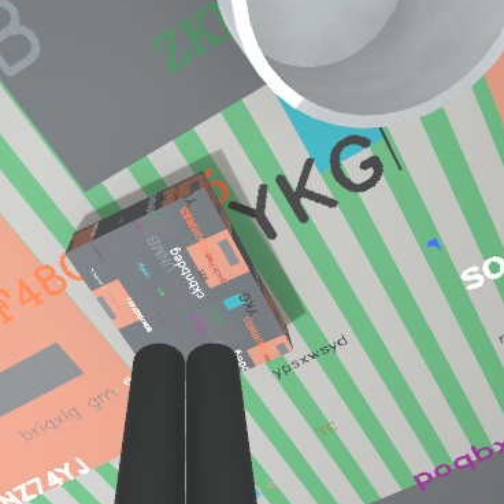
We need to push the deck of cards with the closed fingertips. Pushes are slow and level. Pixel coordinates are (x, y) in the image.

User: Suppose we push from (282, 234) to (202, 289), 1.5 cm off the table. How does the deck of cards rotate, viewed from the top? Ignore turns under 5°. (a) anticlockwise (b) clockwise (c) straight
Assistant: c
